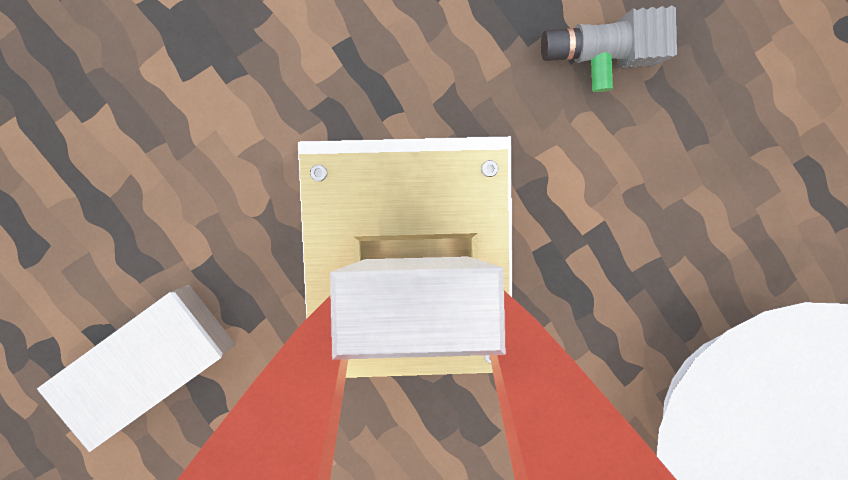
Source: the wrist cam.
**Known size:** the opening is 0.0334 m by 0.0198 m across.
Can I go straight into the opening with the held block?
Not yet. Swing the held block's back end 6° toward the bottom of the picture, pivoting on its tip. Then slide it straight in.
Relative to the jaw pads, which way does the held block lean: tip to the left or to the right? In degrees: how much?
0°
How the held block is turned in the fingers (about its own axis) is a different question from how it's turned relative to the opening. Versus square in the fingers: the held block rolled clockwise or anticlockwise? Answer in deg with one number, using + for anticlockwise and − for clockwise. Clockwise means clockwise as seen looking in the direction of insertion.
0
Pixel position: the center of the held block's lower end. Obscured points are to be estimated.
[417, 283]
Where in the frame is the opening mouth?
[416, 273]
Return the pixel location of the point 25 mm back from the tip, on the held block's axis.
[417, 293]
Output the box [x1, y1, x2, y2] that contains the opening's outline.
[358, 238, 473, 308]
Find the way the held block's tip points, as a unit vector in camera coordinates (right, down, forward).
[-0.02, 0.00, 1.00]
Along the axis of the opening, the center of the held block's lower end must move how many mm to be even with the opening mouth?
Hard to tell from nearly end-on: roughly 4 to 21 mm. A look from the side would help.
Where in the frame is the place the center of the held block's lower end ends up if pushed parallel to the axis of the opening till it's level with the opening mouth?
[416, 275]
